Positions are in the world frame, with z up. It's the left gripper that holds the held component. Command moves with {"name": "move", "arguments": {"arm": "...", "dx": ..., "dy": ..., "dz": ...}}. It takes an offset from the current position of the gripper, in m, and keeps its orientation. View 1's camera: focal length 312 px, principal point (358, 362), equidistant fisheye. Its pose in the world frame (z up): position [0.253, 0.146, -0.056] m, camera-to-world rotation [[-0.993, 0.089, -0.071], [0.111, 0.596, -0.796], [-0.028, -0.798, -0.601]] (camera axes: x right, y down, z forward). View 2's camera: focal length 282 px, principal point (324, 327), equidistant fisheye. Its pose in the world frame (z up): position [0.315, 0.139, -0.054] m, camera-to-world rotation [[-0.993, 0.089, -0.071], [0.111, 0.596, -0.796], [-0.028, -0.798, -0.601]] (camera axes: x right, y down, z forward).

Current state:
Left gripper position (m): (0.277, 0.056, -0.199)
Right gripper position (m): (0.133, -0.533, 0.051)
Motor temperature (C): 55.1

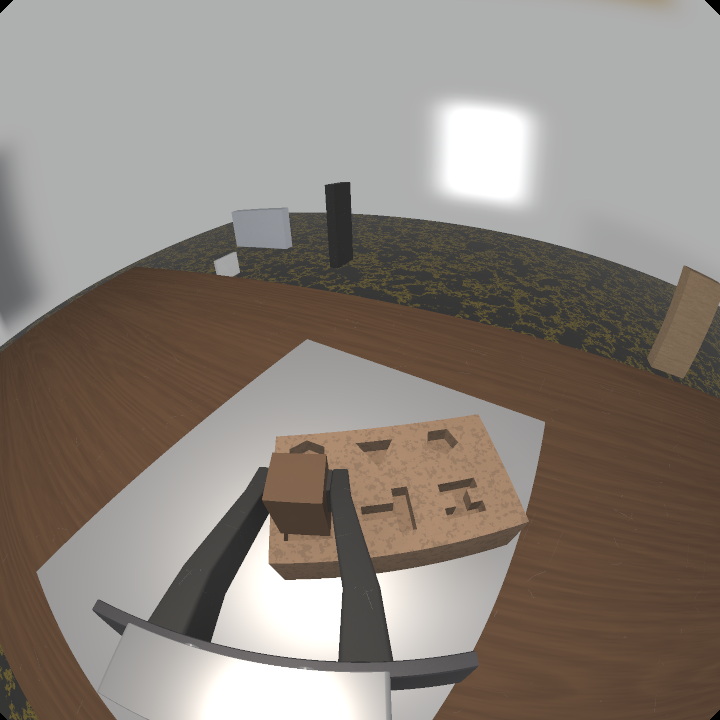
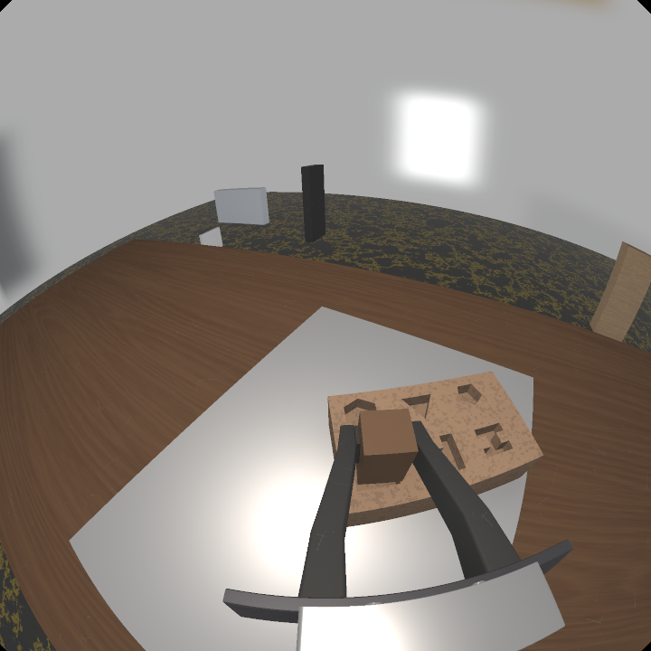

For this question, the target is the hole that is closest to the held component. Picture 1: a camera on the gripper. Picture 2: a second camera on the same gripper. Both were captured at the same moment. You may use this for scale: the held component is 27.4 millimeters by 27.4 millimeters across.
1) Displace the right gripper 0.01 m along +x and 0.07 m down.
{"name": "move", "arguments": {"arm": "right", "dx": 0.010, "dy": 0.000, "dz": -0.070}}
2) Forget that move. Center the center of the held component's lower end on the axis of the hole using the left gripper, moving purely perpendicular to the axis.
{"name": "move", "arguments": {"arm": "left", "dx": 0.001, "dy": 0.000, "dz": 0.000}}
